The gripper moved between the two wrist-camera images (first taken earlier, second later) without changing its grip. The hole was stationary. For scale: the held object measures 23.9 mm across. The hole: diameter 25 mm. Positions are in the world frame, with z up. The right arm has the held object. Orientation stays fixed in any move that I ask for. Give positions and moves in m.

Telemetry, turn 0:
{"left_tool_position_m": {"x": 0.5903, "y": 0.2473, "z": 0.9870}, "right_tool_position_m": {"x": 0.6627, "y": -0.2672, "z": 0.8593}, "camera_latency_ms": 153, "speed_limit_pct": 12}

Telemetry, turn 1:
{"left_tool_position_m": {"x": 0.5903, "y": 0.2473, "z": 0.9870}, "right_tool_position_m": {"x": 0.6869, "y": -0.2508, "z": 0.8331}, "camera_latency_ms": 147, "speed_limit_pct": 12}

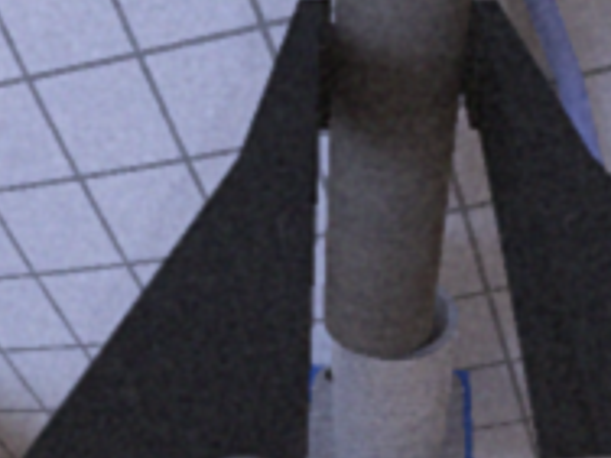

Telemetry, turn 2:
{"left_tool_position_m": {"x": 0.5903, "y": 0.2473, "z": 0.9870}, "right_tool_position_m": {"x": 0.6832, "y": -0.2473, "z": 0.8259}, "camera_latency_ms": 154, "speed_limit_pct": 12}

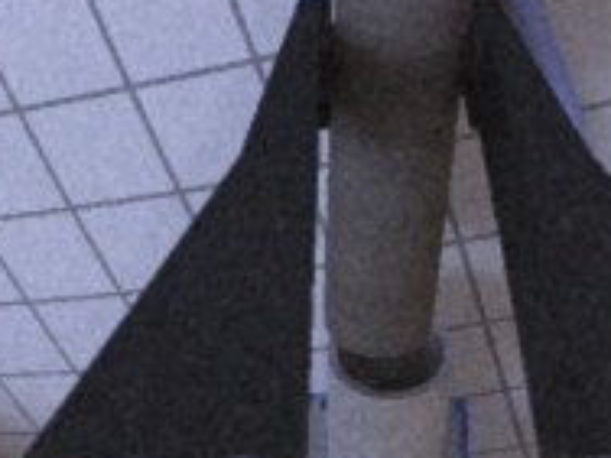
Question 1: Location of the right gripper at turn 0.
{"x": 0.6627, "y": -0.2672, "z": 0.8593}
